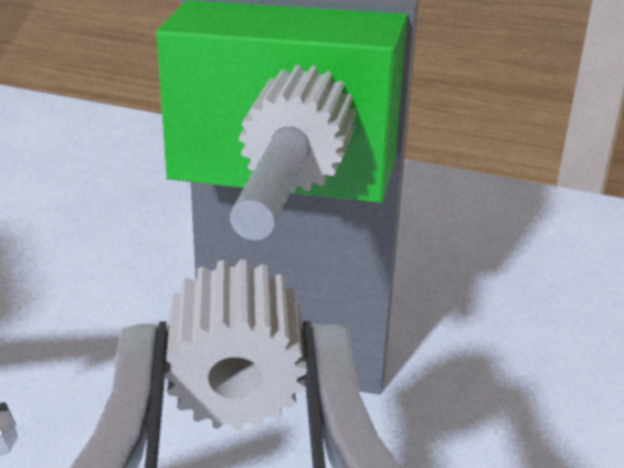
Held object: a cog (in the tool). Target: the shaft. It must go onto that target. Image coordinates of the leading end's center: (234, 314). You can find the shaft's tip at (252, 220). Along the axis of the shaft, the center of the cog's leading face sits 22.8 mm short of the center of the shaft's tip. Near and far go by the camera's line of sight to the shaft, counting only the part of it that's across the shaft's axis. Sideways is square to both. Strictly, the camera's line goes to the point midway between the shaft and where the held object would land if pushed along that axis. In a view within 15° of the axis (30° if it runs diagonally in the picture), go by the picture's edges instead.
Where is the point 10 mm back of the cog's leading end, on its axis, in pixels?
(235, 348)
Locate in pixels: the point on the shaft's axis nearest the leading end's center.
(220, 282)
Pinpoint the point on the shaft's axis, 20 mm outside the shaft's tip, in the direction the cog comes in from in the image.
(224, 274)
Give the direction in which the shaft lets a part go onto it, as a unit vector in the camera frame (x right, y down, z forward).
[0.27, -0.56, 0.78]
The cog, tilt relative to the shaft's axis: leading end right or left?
left
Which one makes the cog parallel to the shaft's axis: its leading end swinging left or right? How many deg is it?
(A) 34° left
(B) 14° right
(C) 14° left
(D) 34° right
B
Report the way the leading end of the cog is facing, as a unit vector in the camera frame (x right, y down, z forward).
[0.01, -0.60, 0.80]
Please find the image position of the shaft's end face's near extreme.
(260, 202)
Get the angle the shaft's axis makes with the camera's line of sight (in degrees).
33
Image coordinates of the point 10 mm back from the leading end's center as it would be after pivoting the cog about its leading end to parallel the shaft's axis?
(219, 346)
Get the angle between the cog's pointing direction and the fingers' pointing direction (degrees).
0
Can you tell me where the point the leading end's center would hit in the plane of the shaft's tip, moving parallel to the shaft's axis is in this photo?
(264, 249)
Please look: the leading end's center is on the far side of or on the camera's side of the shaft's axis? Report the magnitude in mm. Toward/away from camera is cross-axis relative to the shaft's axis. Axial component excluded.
5 mm to the far side
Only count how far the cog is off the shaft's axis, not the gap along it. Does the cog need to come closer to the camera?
Yes.
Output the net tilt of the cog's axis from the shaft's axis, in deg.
15
